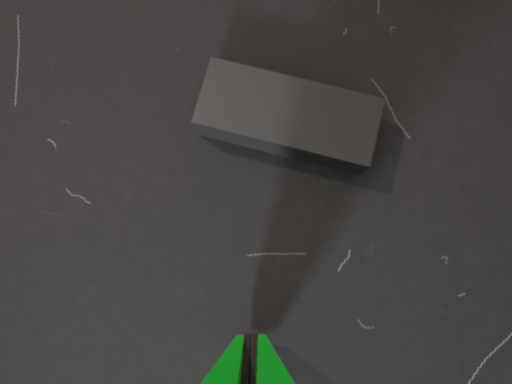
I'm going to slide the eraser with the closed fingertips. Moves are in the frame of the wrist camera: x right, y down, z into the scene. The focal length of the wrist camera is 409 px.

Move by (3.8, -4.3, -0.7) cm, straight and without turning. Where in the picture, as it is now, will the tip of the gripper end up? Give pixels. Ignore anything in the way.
(387, 205)

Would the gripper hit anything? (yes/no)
no
